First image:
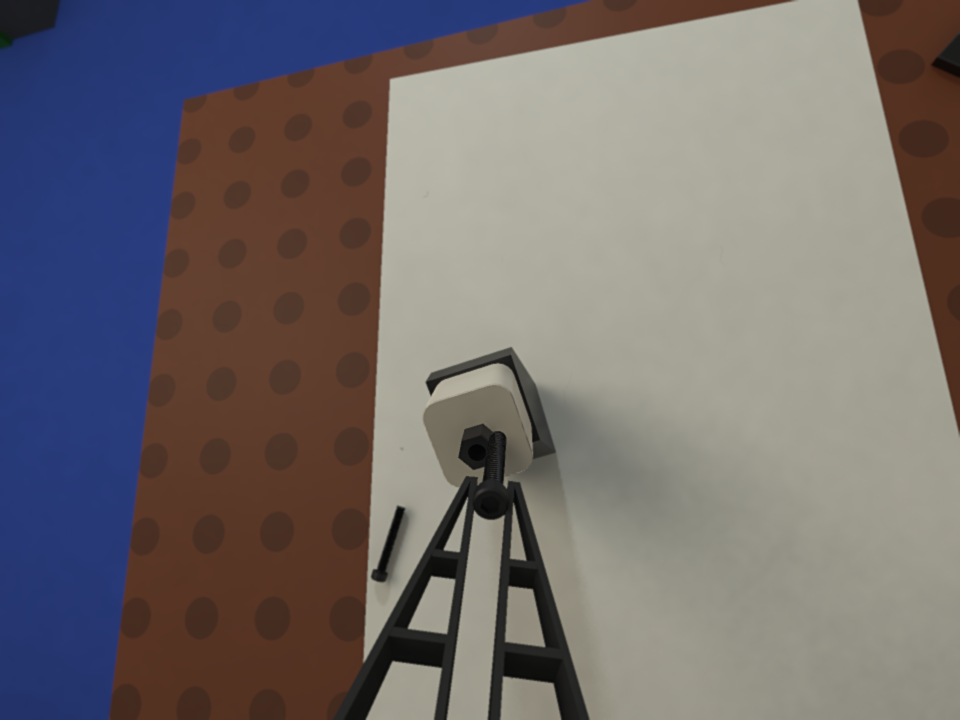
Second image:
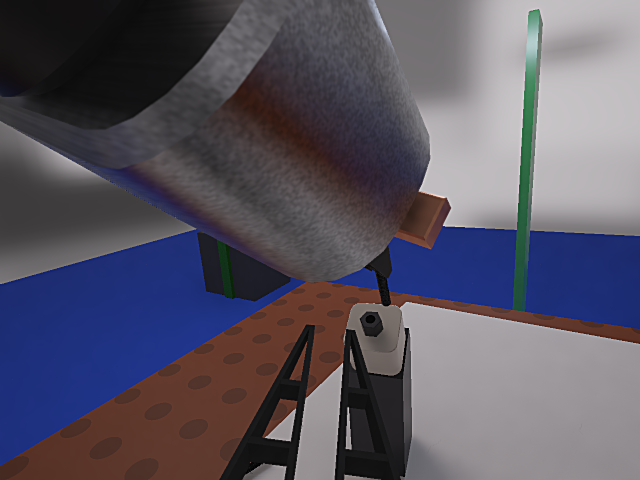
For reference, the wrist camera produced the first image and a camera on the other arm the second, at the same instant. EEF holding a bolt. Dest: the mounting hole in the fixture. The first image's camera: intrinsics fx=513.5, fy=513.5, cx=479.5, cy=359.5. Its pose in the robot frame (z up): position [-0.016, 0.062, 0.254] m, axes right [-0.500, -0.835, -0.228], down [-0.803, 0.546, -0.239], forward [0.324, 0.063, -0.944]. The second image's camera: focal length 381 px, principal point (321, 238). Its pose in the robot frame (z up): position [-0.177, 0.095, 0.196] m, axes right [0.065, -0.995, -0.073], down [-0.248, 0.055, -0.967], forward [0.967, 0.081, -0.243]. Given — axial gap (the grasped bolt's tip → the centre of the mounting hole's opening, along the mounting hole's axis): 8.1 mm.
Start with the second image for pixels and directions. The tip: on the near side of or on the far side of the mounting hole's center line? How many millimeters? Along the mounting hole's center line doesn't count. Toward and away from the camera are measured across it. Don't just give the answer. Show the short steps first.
The second image: tip at (386, 303), mounting hole at (370, 319)
The first image: tip at (497, 438), mounting hole at (477, 452)
Let g be the gap along the axis, d the offset away from the second image's camera, and s the offset to the right in the second image
s ≈ 10.1 mm
In the second image it looks 6.3 mm out along the axis: 0.58 g + 0.81 d - 0.03 s = 6.3
In the first image it looks -4.9 mm out along the axis: 0.42 g - 0.6 d - 0.68 s = -4.9
Solving: g = 8.1 mm, d = 2.4 mm
Answer: 2.4 mm to the far side
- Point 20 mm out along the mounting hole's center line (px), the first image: (470, 484)
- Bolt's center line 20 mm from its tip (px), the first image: (494, 471)
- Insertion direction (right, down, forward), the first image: [0.08, -0.24, 0.97]
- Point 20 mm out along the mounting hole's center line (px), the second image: (364, 296)
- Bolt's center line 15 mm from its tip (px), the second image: (382, 284)
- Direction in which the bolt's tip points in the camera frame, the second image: [0.23, 0.72, 0.65]
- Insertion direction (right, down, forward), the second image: [0.23, 0.72, 0.66]
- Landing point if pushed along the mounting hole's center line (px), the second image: (388, 312)
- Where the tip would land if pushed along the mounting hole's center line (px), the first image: (499, 427)
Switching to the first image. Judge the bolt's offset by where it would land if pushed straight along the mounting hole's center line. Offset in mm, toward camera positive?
8.9 mm
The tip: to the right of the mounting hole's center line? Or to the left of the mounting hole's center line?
Right
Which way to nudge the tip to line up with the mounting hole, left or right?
Left
